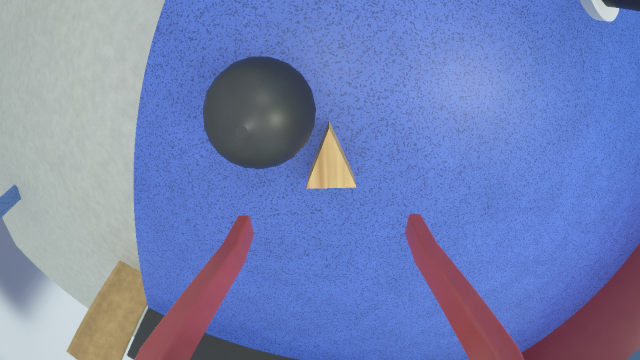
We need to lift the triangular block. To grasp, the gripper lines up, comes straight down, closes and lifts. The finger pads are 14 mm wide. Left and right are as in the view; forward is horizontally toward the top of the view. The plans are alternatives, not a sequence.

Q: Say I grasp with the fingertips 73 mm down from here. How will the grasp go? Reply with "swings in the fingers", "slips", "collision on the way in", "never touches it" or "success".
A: success

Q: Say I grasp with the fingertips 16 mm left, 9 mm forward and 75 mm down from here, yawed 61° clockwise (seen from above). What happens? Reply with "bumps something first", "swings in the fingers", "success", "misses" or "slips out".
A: bumps something first

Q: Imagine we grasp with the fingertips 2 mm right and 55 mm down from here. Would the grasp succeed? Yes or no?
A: No

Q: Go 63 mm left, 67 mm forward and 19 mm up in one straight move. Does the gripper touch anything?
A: No
